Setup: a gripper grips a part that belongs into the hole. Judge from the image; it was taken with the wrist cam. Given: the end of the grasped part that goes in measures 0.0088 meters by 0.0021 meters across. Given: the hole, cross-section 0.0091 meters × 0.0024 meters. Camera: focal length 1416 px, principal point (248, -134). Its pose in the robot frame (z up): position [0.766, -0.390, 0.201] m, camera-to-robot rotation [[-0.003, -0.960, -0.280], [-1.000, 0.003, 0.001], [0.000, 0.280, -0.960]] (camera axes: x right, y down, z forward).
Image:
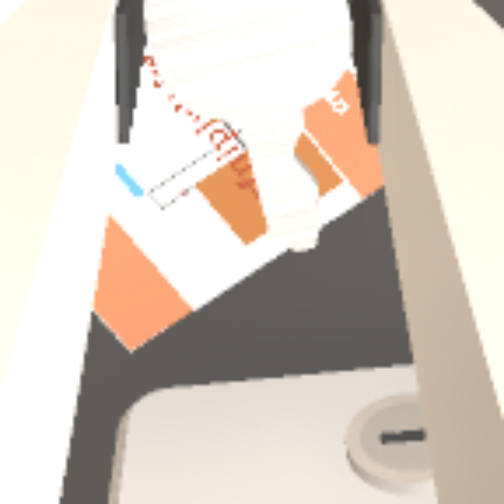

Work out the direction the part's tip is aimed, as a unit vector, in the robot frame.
[-0.97, -0.23, 0.00]

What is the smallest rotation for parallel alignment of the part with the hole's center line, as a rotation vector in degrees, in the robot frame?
[0, 0, -7]

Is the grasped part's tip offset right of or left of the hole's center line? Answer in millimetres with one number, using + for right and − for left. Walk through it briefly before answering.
Tip at (305, 245), hole at (411, 435)
Gap along the axis ≈ 29.7 mm
Pushed straight in, it lands at (325, 423)
Its miss has a component of 84.3 px left
Scale that way ≈ 6.89 px/mm
Offset = 84.3 / 6.89 = 12.2 mm
So: -12.2

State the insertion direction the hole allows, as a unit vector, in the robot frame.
[-0.99, -0.11, 0.00]

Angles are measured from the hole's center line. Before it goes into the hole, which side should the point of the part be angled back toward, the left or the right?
It should be angled back toward the left.

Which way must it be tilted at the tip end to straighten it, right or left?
left

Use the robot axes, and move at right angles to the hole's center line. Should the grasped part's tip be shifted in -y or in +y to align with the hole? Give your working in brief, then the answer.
Move right ≈ 12.2 mm, along [0.11, -0.99, 0.01]
Move away from the camera ≈ -4.4 mm, along [0.00, -0.01, -1.00]
y: 12.2 × -0.99 + -4.4 × -0.01 = -12.0 mm
So: -y

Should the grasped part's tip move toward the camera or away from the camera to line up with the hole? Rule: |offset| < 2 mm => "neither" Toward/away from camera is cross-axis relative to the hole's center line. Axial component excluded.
toward

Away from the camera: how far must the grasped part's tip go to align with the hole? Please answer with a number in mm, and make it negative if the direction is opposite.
-4.4

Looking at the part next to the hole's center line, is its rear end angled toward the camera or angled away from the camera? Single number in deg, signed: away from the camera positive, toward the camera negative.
0
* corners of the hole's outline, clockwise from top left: (379, 433), (442, 427), (444, 438), (381, 444)
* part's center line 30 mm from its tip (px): (256, 55)
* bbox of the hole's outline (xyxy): [379, 427, 444, 444]
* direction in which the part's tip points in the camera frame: [0.23, 0.93, 0.27]
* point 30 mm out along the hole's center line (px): (394, 252)
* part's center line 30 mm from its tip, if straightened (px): (283, 50)
